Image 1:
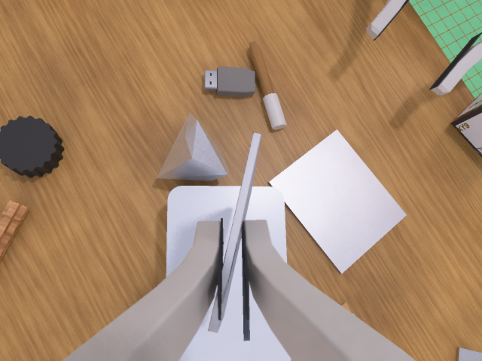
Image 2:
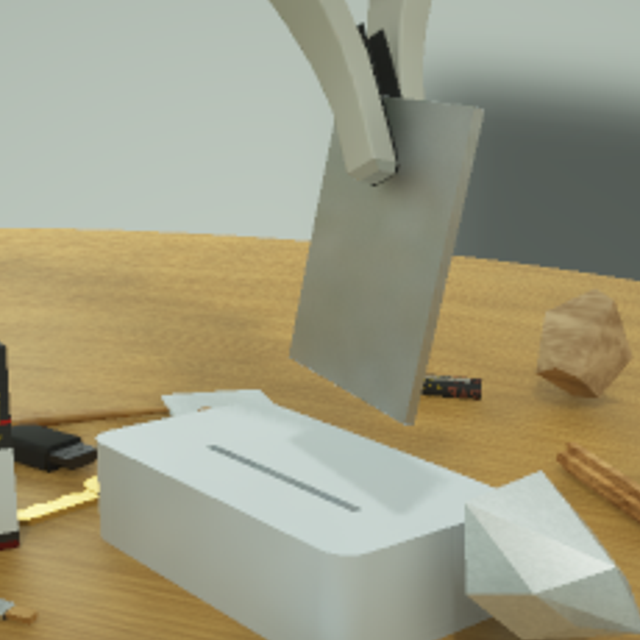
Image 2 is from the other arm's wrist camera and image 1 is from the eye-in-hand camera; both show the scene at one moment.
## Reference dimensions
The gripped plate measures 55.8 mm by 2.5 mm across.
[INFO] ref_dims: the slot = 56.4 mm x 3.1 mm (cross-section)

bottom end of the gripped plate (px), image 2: (345, 388)
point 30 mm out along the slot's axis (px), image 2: (282, 354)
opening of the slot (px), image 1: (245, 279)
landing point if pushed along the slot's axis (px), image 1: (228, 252)
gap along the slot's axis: 23.7 mm
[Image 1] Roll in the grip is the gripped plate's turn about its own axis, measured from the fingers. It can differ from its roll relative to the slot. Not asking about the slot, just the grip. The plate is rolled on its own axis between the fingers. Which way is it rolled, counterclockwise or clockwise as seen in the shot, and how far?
Clockwise, 14°
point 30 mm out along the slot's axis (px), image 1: (257, 281)
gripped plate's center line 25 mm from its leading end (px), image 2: (367, 283)
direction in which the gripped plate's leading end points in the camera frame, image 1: [-0.02, 0.27, 0.96]
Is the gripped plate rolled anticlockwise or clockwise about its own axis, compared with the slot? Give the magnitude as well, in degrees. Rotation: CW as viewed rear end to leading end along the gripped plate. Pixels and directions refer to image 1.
14° clockwise
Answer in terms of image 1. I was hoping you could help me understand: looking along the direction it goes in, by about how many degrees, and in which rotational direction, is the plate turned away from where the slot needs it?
14° clockwise
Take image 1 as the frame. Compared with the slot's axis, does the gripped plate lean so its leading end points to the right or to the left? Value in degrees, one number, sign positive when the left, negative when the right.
-8
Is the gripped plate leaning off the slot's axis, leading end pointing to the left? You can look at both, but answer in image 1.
no
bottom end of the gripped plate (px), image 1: (235, 250)
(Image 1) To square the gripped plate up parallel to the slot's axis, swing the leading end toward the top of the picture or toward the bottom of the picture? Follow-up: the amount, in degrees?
3° up
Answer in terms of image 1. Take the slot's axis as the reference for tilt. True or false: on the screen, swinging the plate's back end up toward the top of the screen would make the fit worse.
True
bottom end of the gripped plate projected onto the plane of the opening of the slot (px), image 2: (340, 484)
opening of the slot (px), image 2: (278, 475)
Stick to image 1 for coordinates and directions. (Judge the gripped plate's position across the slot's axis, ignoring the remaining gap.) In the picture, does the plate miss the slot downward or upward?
It misses upward in the picture.
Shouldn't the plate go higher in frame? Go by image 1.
No
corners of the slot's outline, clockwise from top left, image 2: (204, 446), (214, 444), (363, 509), (353, 512)
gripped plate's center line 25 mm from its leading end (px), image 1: (235, 243)
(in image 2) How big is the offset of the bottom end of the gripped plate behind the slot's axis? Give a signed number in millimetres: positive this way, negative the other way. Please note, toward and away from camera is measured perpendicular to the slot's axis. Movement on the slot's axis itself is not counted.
-4.7
